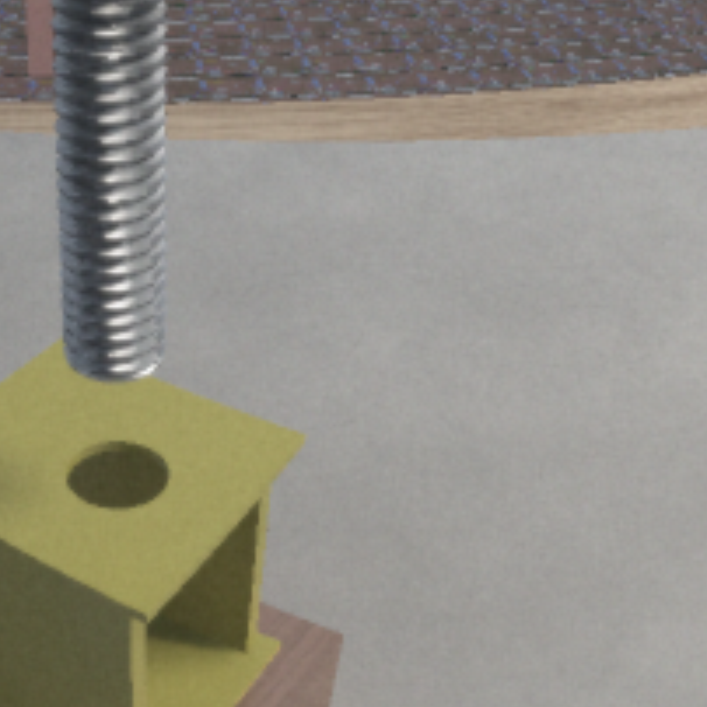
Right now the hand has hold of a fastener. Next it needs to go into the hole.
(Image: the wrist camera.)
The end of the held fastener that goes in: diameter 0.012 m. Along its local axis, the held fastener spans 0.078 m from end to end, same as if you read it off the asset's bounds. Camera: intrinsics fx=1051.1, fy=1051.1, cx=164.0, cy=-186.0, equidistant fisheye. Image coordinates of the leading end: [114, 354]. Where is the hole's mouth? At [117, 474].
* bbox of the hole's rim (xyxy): [65, 441, 169, 509]
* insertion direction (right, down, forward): [-0.01, 0.99, 0.14]
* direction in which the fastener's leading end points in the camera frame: [0.00, 0.99, 0.15]
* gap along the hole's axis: 0.0206 m
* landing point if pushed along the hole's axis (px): [117, 476]
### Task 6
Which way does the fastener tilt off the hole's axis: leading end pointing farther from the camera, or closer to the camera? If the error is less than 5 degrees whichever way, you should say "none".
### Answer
none
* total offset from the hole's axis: 0.0005 m
